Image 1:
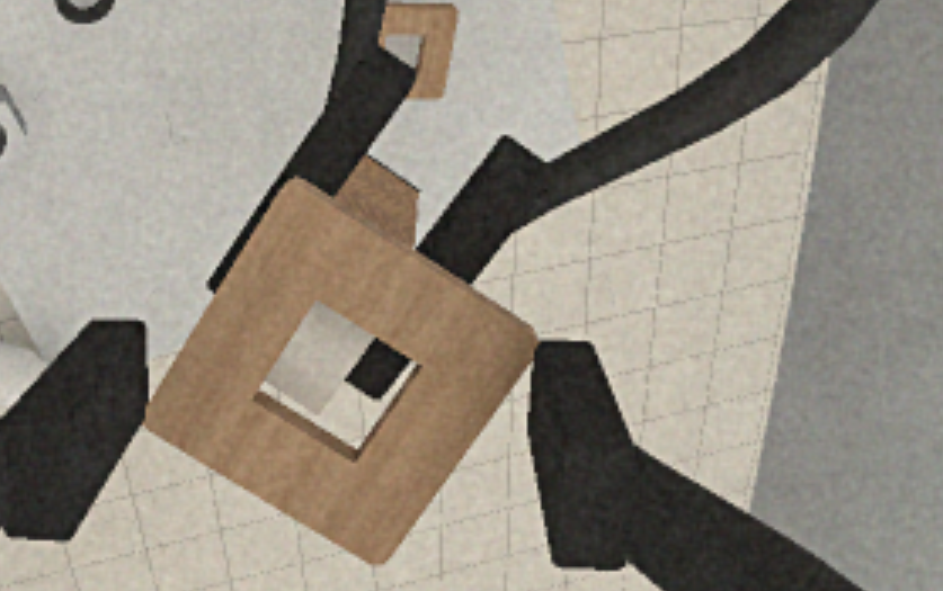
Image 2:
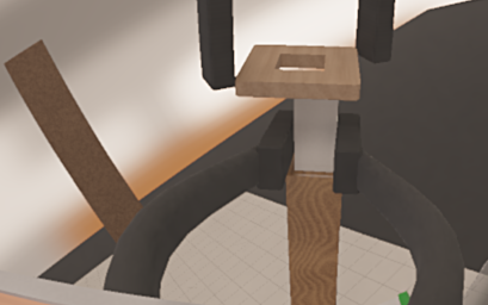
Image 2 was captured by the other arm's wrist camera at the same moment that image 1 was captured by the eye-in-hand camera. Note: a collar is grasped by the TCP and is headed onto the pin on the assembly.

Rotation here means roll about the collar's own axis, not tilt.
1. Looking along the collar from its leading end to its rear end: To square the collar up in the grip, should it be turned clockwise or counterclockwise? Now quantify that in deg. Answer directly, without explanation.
Clockwise, 31°
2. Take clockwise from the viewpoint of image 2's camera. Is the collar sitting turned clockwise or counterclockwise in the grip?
Clockwise
